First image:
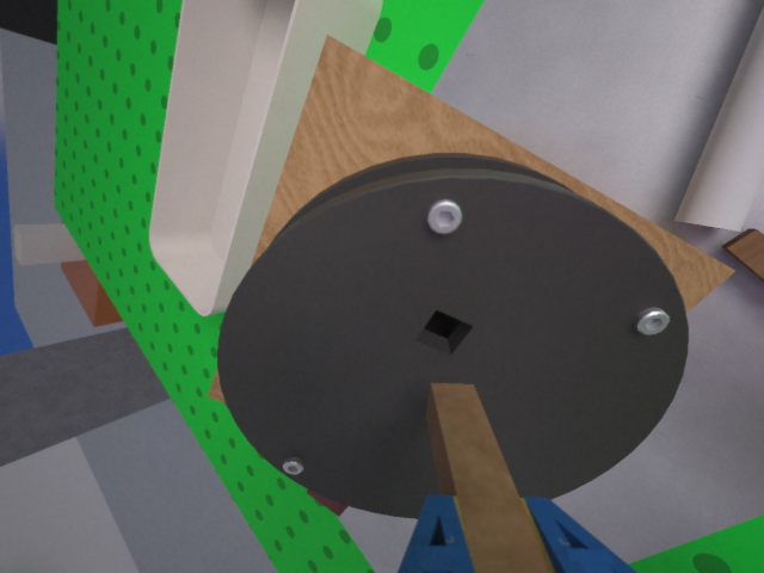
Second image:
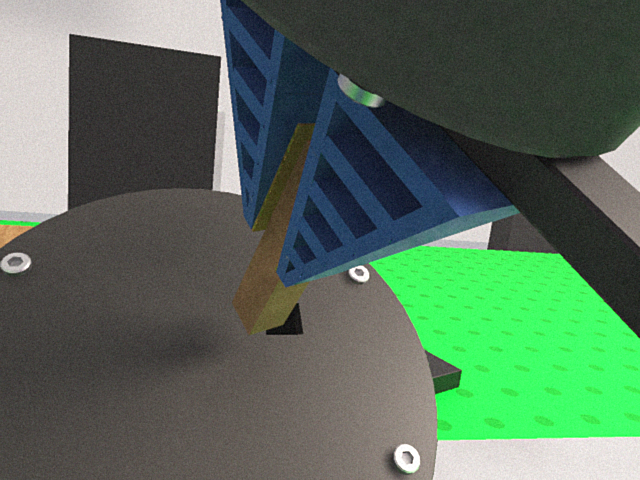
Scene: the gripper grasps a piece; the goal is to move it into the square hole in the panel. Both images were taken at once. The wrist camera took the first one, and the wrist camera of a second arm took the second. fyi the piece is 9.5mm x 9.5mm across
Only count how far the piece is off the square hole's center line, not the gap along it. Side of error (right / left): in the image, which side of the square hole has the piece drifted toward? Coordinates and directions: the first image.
Left
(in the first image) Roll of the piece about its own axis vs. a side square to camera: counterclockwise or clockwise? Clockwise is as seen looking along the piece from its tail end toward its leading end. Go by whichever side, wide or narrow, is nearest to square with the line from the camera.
Clockwise
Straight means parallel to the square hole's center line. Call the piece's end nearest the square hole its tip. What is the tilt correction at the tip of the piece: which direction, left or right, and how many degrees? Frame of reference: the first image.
Right, 5°
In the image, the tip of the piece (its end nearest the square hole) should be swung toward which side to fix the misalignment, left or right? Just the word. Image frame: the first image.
right
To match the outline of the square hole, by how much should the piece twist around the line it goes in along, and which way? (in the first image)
Clockwise, 23°.
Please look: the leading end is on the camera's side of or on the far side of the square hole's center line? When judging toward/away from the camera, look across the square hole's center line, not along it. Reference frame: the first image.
Far side
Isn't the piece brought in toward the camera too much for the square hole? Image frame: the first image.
No
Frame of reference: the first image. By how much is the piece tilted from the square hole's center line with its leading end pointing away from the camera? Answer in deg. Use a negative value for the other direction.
6
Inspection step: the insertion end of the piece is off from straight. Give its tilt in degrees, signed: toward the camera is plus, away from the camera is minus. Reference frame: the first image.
-6°
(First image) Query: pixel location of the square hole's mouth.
(443, 333)
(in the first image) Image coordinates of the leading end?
(449, 400)
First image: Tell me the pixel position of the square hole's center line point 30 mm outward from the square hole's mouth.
(466, 449)
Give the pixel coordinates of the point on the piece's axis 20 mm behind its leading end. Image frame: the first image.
(472, 482)
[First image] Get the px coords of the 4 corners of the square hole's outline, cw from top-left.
(436, 309), (473, 326), (450, 355), (414, 340)
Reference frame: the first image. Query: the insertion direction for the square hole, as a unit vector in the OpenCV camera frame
[0.04, -0.50, 0.86]
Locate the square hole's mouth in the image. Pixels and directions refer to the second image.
(283, 318)
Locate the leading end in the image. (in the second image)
(257, 313)
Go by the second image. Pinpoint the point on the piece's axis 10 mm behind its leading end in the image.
(270, 289)
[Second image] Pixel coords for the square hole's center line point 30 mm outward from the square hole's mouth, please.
(309, 246)
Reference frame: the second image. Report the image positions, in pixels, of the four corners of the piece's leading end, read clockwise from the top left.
(231, 302), (265, 293), (283, 324), (248, 335)
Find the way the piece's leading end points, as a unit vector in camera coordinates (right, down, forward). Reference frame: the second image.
[-0.38, 0.65, 0.66]
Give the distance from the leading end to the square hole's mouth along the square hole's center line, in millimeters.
10.8
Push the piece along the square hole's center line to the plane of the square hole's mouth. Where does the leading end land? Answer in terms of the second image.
(250, 336)
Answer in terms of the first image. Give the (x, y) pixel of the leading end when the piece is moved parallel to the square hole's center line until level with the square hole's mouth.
(443, 366)
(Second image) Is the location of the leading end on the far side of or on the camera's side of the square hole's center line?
Camera's side
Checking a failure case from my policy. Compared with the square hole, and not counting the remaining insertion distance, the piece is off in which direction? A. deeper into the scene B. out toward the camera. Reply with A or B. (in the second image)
B
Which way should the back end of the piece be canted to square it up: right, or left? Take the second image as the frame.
It should be canted left.
